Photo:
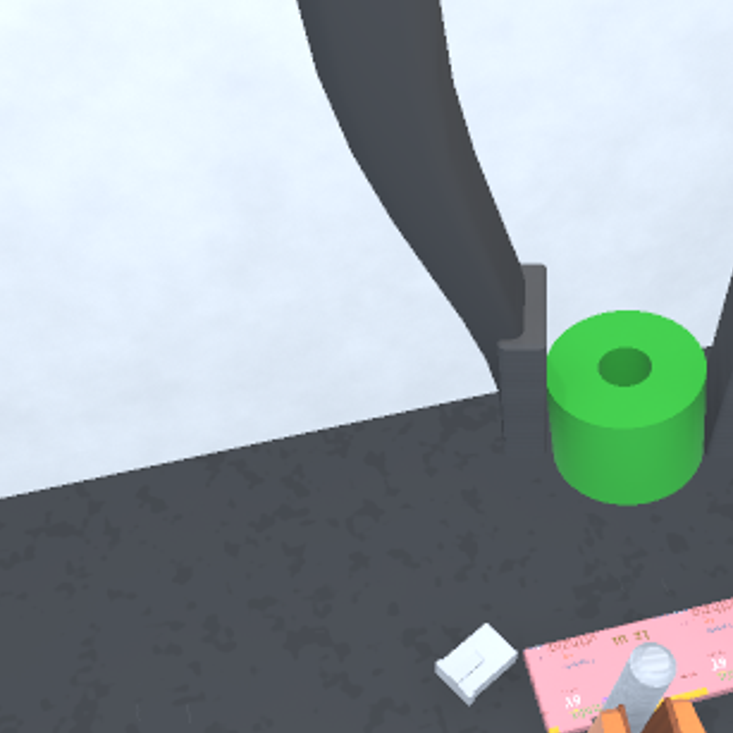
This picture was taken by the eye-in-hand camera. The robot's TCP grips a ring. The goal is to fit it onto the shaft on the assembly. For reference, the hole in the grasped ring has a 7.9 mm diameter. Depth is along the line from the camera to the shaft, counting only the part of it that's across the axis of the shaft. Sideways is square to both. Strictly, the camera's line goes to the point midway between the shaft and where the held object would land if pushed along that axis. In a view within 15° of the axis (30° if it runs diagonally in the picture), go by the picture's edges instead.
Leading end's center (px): (627, 445)
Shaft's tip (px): (656, 659)
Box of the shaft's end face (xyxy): [642, 646, 669, 672]
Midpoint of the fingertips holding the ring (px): (623, 420)
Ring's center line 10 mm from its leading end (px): (626, 404)
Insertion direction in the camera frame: [-0.17, 0.60, 0.78]
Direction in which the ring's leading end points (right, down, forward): [0.08, 0.66, 0.75]
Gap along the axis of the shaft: 6.2 mm
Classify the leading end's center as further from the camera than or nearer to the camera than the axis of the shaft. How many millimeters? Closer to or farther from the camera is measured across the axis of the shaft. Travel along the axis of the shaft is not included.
Further, 29.0 mm
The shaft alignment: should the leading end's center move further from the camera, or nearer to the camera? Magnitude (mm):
Nearer, 29.0 mm
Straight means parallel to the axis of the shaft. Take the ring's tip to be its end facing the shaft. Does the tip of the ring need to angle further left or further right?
Further left
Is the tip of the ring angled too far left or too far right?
Too far right
